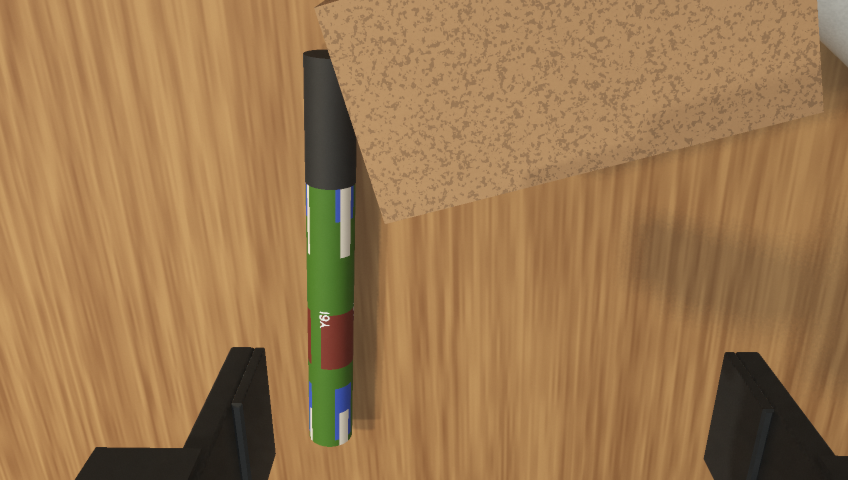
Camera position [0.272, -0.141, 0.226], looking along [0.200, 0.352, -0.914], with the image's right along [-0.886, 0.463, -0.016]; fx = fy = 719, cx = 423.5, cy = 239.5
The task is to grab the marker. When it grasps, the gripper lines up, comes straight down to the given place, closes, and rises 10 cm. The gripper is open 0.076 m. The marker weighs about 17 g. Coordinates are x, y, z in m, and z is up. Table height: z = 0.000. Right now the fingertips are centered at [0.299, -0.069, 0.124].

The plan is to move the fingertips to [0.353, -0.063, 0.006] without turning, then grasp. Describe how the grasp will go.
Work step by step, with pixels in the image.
Open fingertips: [218, 263] and [441, 265]
Their height above the table: 0.006 m
Way in: clear.
The fingers overlap it by 0.010 m from their tips.
Width at the pads: 0.016 m
Once gripped, the pads press on it head-on.
Weight: about 17 g
Center of mass: [330, 264], 0.001 m horizontally from the middle of where it's gripped
The pads can hold that.
Answer: It's held firmly, and lifts cleanly.
